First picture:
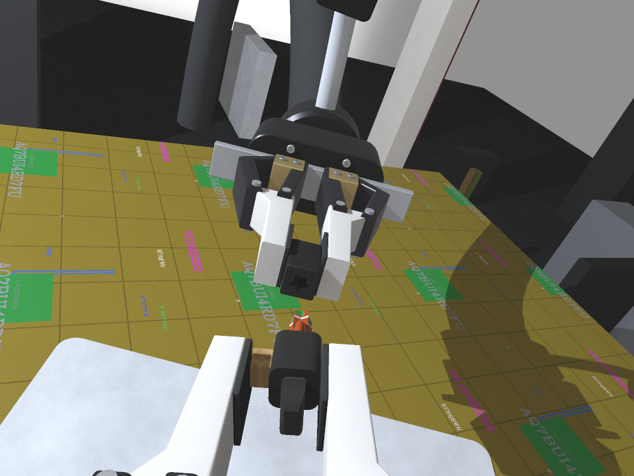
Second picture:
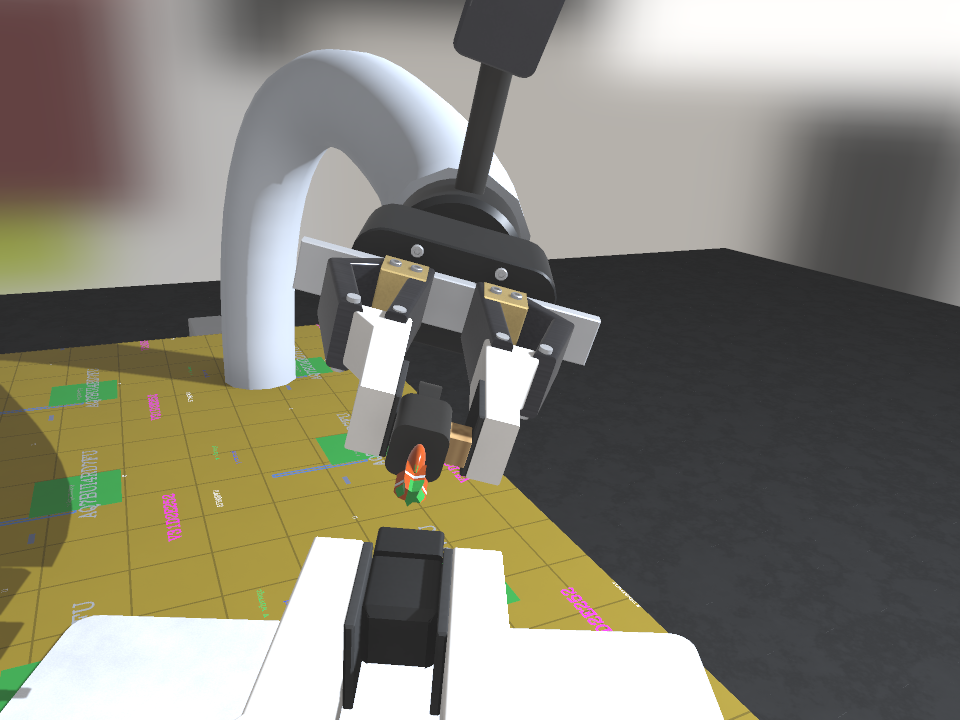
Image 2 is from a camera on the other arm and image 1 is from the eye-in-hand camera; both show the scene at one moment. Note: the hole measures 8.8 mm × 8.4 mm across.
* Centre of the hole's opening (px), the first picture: (299, 283)
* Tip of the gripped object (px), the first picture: (301, 315)
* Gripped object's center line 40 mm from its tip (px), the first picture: (293, 399)
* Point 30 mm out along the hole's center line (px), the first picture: (294, 330)
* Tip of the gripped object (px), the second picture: (409, 497)
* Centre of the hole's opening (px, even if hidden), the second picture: (410, 554)
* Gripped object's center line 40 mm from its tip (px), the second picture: (423, 414)
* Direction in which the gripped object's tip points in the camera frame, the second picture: [-0.01, 0.42, -0.91]
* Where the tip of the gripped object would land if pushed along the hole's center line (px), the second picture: (400, 554)
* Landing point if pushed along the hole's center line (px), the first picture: (304, 284)
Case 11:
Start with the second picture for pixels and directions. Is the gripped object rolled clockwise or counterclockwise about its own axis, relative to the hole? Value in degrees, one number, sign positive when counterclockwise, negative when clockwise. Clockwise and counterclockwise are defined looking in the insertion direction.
11
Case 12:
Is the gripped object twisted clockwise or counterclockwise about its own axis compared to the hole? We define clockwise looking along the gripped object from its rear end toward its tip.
Counterclockwise
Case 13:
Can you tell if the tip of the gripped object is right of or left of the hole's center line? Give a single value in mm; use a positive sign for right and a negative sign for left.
-2.0
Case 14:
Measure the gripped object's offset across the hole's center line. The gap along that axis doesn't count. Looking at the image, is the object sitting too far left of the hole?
Yes
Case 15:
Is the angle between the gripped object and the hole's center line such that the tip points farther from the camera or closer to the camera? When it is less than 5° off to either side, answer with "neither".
neither
